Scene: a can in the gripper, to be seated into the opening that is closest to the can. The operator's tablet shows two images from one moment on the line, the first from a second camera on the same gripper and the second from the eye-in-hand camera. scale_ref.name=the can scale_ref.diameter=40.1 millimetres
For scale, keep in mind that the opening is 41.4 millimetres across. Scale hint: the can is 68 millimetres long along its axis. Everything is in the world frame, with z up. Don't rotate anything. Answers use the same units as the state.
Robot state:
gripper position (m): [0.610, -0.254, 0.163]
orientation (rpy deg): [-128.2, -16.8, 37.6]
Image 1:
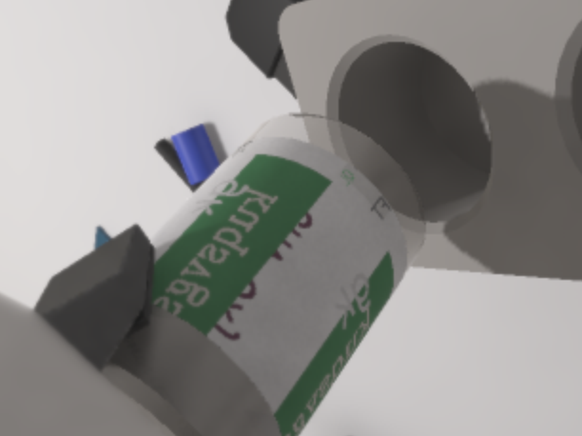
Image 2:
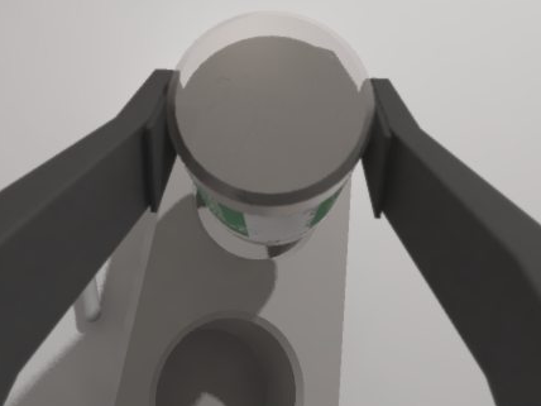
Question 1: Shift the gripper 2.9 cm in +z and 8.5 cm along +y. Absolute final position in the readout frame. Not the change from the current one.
[0.610, -0.169, 0.192]

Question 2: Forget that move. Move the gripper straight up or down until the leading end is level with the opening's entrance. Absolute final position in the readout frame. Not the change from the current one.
[0.610, -0.254, 0.137]
